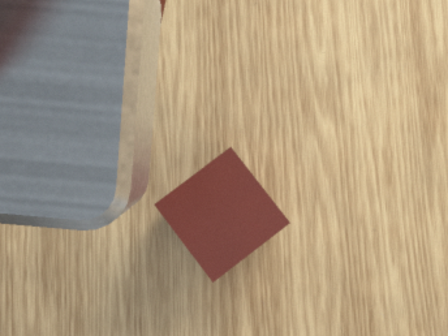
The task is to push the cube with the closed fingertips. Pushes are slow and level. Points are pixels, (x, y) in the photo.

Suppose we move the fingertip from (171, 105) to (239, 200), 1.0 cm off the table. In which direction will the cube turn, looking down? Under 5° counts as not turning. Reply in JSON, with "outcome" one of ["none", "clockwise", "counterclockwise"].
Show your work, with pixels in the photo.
In the photo, it goes mostly down.
The center of mass is at (220, 217).
The push's line passes right of the center of mass.
Pushing down, right of the center of mass, turns it clockwise.
Answer: {"outcome": "clockwise"}
